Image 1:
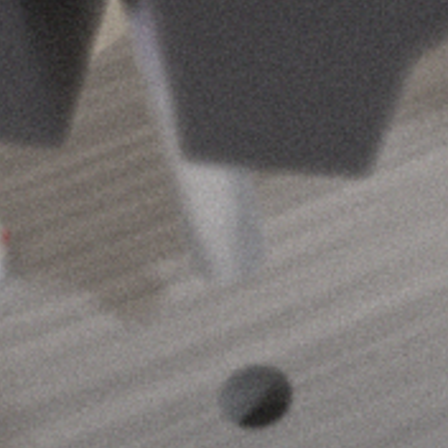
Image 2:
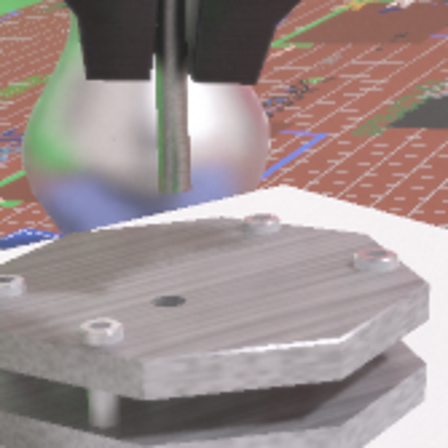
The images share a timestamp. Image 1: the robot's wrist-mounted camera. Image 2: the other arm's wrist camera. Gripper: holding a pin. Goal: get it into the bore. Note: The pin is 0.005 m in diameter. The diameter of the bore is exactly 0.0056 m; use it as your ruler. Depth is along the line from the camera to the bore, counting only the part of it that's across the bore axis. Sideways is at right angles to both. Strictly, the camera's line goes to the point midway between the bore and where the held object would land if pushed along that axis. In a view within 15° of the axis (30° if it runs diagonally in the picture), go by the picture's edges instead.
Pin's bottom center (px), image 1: [229, 254]
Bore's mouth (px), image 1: [255, 396]
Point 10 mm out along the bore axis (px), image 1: [227, 329]
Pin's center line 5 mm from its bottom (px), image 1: [215, 199]
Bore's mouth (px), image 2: [168, 301]
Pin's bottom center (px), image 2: [175, 190]
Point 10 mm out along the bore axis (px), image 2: [166, 242]
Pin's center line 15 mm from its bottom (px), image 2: [172, 94]
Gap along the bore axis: 18 mm
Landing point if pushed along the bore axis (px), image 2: [177, 298]
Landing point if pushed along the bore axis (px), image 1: [279, 385]
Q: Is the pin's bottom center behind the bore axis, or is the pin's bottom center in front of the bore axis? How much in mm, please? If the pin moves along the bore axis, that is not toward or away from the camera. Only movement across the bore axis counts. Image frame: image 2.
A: Behind, 1 mm
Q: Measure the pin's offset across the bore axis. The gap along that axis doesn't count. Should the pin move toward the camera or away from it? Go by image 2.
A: toward
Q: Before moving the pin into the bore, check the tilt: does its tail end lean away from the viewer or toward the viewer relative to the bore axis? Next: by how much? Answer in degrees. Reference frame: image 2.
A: Away, 8°
